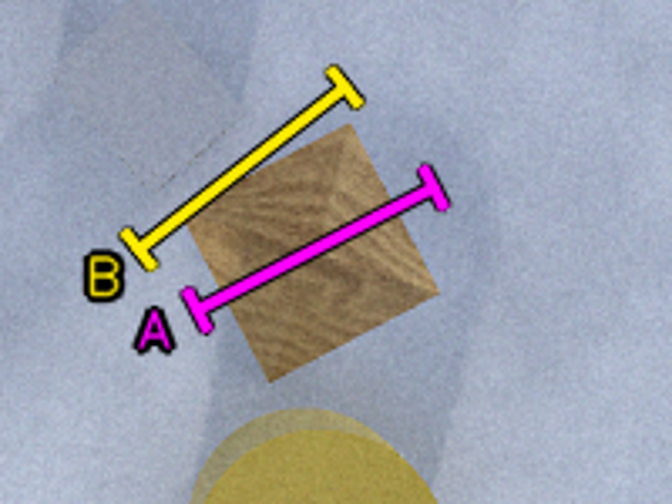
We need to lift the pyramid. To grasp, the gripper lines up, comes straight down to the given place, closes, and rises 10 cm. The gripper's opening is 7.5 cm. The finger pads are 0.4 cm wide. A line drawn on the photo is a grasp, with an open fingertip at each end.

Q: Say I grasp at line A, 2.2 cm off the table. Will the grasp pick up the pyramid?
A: No.
